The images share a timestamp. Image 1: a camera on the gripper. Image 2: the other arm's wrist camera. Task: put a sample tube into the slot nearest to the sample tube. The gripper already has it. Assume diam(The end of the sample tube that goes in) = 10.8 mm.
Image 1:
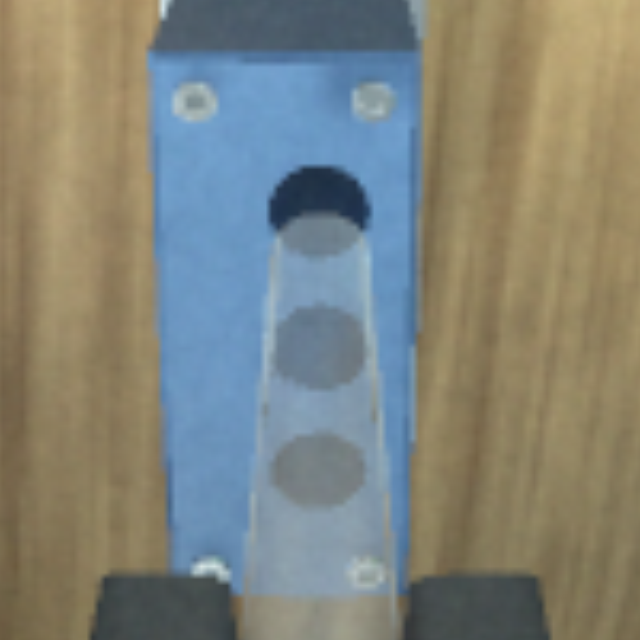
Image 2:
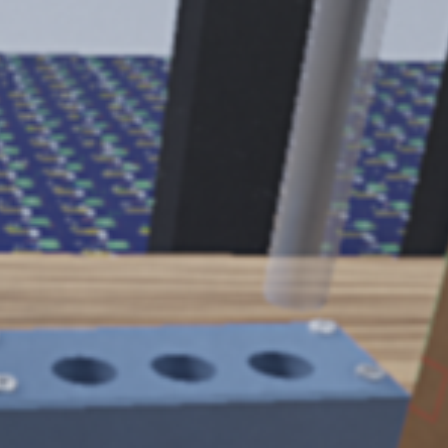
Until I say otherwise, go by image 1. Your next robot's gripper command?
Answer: It's lined up and straight, so push it straight in.
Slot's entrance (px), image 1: (319,212)
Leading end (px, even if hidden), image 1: (320,254)
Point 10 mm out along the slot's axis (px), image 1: (318,246)
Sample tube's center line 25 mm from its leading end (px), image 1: (320,362)
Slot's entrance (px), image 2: (280,365)
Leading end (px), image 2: (294,300)
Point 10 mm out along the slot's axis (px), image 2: (290,314)
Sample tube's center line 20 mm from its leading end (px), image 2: (316,189)
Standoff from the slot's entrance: 12.7 mm
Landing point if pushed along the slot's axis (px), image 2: (281,365)
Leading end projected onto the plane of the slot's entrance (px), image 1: (320,211)

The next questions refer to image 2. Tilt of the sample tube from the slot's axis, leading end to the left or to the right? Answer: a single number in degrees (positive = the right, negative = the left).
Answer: 0
